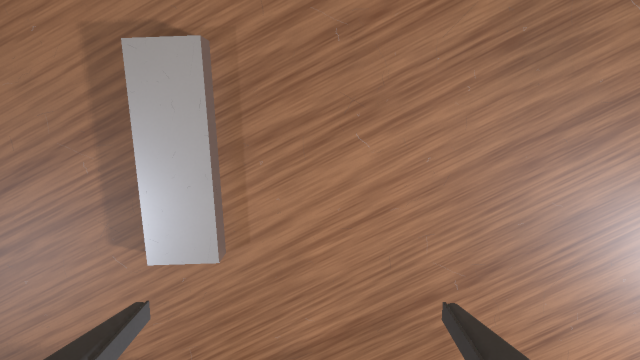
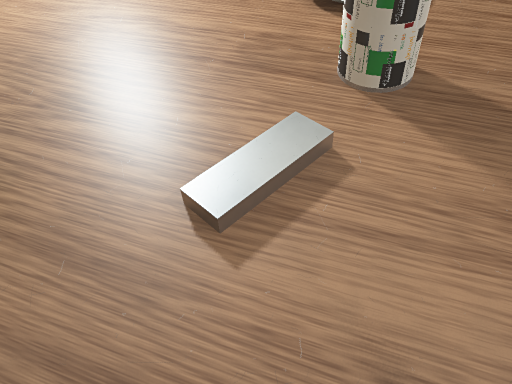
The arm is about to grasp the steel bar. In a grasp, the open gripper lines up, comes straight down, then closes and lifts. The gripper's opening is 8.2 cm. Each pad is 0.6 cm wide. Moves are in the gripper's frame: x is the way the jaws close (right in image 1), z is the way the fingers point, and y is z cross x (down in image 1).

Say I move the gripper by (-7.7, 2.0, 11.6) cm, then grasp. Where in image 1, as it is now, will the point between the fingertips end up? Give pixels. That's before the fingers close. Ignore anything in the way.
(177, 242)

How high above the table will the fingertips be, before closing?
1.1 cm

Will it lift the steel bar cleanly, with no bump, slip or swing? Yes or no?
No

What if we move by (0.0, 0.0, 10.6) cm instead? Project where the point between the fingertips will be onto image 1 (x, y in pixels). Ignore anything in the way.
(308, 213)

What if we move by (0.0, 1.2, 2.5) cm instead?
(300, 305)

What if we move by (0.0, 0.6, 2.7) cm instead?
(300, 287)

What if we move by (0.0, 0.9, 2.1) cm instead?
(300, 303)
